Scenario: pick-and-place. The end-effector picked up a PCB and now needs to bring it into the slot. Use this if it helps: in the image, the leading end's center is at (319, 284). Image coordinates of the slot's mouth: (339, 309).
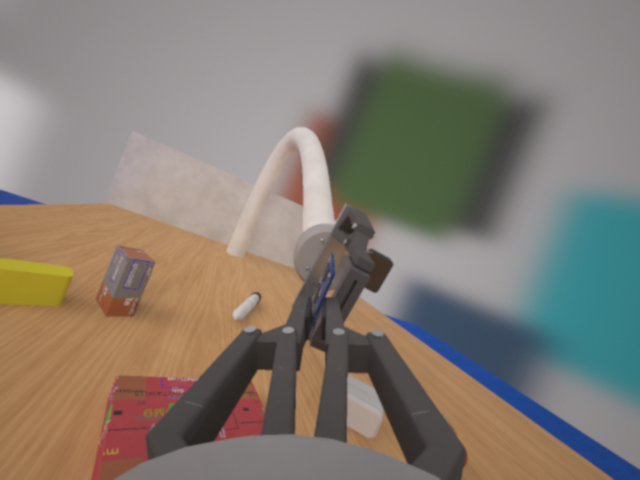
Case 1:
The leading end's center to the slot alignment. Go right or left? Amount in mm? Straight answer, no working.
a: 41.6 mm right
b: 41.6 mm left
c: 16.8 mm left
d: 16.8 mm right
d
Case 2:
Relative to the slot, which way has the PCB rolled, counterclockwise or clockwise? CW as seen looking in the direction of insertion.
Counterclockwise
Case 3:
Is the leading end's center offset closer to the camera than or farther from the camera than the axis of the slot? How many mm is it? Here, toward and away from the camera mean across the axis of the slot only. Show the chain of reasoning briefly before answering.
Leading end at (319, 284), slot at (339, 309)
Gap along the axis ≈ 1.8 mm
Pushed straight in, it lands at (320, 283)
Its miss has a component of 20.1 px closer to the camera
Scale that way ≈ 1.45 px/mm
Offset = 20.1 / 1.45 = 13.9 mm
Answer: 13.9 mm closer
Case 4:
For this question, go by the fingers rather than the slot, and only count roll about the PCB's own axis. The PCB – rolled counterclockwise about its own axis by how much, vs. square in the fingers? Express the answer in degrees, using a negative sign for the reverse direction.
-21
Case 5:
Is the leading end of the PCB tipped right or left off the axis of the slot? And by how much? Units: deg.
6° left
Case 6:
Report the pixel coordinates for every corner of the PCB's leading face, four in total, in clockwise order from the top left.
(331, 253), (333, 254), (308, 313), (306, 312)
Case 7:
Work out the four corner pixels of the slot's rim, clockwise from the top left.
(354, 279), (357, 281), (325, 337), (322, 336)
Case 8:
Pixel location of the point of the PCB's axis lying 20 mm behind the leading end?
(318, 296)
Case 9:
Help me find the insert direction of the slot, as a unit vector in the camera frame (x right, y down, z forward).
[0.12, -0.12, 0.99]
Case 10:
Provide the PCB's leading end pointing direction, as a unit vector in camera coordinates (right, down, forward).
[0.03, -0.20, 0.98]
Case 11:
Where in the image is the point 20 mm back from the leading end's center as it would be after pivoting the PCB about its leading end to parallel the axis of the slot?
(315, 293)
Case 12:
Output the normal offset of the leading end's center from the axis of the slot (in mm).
21.8
